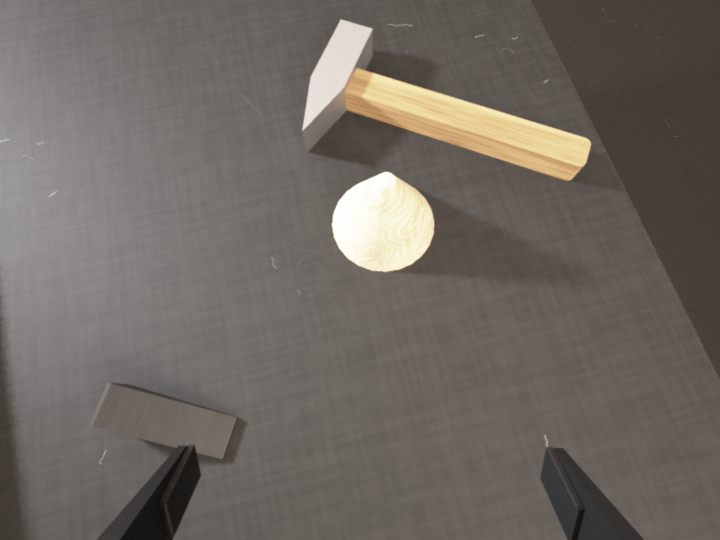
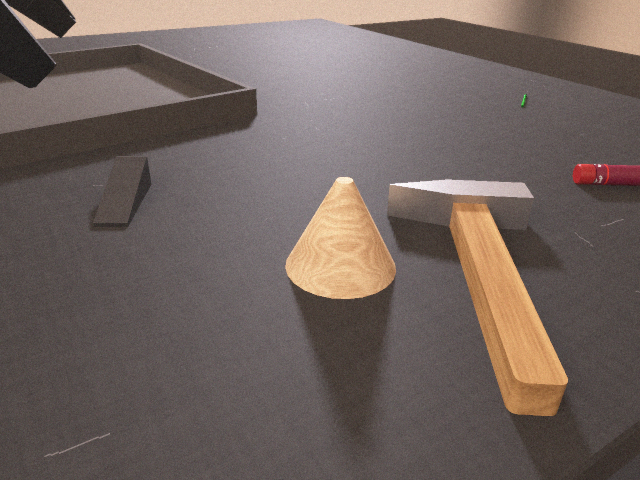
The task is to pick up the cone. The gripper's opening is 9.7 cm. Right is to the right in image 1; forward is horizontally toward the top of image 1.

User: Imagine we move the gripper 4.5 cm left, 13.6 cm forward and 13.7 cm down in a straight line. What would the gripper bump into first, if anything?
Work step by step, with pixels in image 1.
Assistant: Path of the gripper's tip: (369, 460) to (302, 221)
Height above the table: 12.9 cm to -0.8 cm
After 15.5 cm, a finger hits the cone at (391, 236).
Answer: The cone
